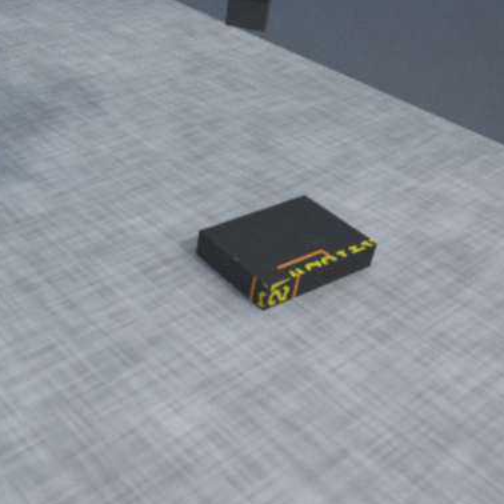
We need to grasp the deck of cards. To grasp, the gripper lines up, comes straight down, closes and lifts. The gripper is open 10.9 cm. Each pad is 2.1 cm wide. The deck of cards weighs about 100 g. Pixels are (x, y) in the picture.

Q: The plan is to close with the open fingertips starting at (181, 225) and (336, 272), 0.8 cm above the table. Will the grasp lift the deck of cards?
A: No.
